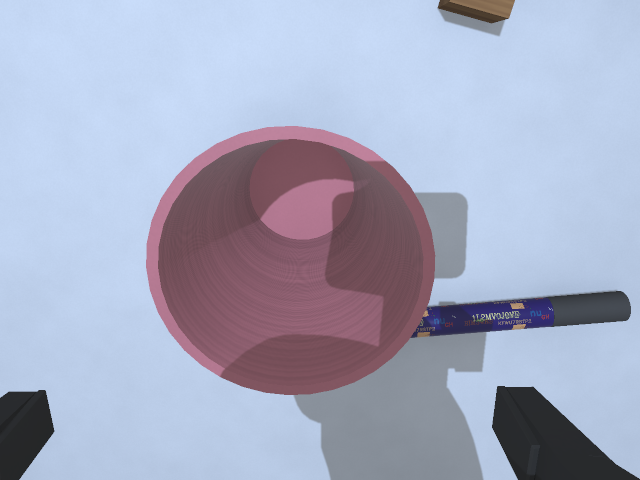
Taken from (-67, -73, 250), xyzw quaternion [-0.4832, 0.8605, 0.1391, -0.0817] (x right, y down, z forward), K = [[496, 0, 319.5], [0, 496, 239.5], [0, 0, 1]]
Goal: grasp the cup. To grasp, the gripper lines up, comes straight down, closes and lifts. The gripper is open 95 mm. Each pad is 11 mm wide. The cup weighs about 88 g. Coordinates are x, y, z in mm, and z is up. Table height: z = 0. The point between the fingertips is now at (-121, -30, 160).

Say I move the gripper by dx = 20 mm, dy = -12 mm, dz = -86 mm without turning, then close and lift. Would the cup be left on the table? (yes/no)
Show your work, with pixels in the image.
Open fingertips: (160, 205) and (421, 203)
Their height above the table: 74 mm
Way in: clear.
The fingers overlap it by 39 mm from their tips.
Width at the pads: 80 mm
Once gripped, the pads press on it head-on.
Weight: about 88 g
Center of mass: (298, 217), 11 mm horizontally from the middle of where it's gripped
The pads can hold that.
Answer: no
